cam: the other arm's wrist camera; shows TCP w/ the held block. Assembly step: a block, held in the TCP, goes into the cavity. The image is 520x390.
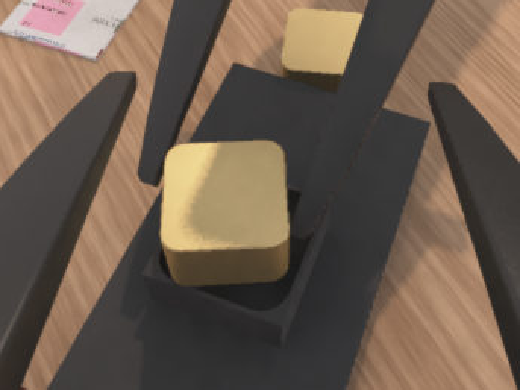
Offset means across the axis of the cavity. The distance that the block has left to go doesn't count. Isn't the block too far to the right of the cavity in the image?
No

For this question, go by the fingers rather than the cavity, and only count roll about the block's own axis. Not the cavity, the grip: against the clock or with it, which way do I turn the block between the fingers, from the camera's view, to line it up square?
with

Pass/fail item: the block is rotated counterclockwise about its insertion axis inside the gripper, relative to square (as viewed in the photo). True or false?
True

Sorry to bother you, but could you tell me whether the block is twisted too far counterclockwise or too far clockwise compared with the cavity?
Counterclockwise

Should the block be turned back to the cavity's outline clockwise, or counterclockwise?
clockwise

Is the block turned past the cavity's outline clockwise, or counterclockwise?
counterclockwise

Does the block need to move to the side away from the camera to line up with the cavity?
No
